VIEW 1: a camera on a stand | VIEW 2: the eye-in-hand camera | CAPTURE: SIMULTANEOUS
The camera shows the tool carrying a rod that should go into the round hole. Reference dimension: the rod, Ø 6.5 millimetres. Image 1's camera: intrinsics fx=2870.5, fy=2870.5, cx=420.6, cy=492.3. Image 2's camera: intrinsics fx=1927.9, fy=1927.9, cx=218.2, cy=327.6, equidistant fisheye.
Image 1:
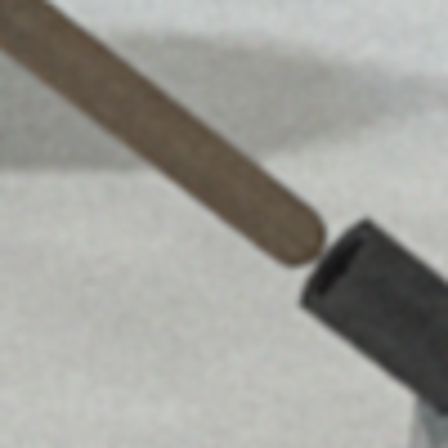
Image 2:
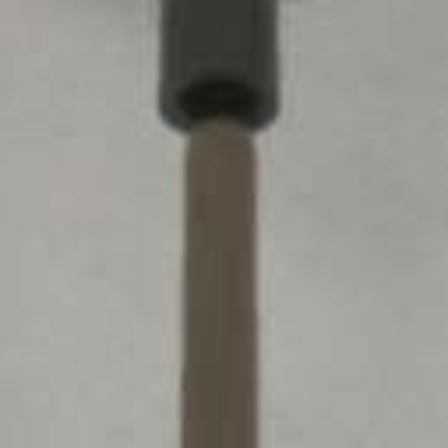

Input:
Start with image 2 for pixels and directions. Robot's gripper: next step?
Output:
It's lined up and straight, so push it straight in.
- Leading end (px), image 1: (319, 254)
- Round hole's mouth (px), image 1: (335, 263)
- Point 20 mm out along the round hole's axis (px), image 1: (175, 139)
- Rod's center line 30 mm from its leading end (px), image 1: (74, 64)
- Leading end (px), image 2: (220, 125)
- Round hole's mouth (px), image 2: (218, 106)
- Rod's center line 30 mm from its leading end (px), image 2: (219, 426)
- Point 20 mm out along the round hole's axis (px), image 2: (218, 299)
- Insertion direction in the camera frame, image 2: [0.00, -0.88, 0.48]
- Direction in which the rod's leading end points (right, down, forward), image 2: [0.00, -0.88, 0.48]
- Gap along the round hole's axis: 2 mm
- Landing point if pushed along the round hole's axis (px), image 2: (220, 108)
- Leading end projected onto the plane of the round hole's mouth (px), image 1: (334, 265)
